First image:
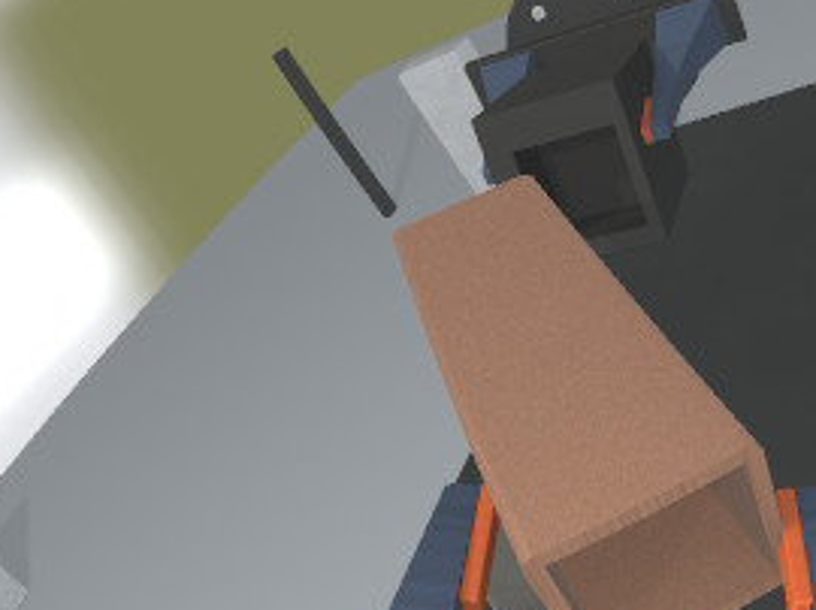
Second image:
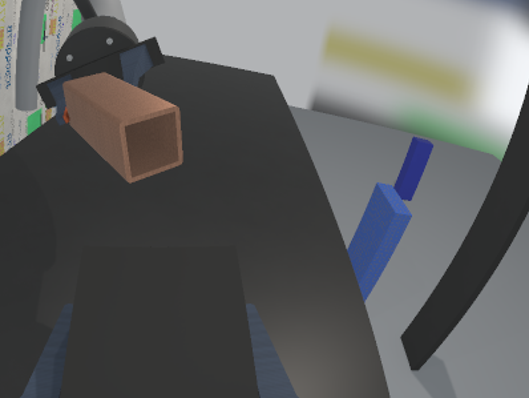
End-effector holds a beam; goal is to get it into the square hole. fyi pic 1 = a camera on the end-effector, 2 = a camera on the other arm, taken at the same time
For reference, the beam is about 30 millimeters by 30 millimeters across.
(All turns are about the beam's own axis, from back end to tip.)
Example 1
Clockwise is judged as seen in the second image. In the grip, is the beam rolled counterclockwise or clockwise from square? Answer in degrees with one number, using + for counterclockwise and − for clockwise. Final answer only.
-17

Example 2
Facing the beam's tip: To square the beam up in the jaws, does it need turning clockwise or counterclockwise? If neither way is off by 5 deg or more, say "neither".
Counterclockwise

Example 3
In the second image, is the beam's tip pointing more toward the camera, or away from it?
Toward

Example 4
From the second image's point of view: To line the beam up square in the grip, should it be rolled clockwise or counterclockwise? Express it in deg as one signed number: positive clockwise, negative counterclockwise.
-17

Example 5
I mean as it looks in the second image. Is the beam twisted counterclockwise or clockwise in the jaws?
Clockwise
